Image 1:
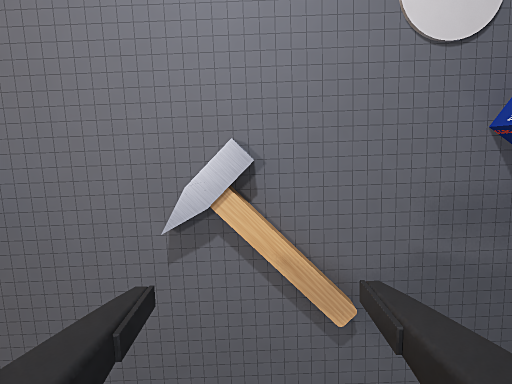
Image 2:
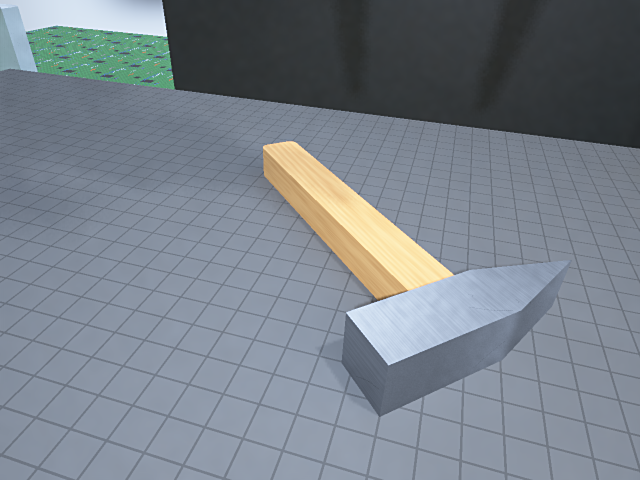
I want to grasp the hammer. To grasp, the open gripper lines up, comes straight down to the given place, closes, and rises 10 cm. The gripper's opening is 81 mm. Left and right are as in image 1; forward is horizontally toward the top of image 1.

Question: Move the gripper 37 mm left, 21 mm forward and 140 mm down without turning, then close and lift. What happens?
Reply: It's held firmly, and lifts cleanly.

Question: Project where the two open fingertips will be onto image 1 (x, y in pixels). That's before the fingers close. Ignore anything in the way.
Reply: (161, 193) and (259, 190)
